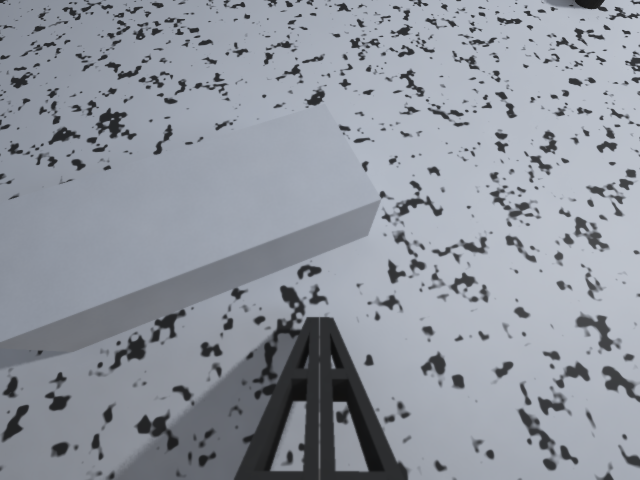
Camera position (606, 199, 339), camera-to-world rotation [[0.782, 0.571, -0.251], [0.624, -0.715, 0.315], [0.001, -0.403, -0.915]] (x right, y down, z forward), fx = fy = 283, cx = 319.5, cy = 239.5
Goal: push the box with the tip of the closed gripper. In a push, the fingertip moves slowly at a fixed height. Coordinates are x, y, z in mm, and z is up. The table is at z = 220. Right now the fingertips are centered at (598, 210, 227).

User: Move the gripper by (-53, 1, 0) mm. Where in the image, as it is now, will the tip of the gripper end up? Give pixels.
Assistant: (225, 242)

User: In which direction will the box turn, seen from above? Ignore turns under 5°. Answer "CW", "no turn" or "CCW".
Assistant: no turn
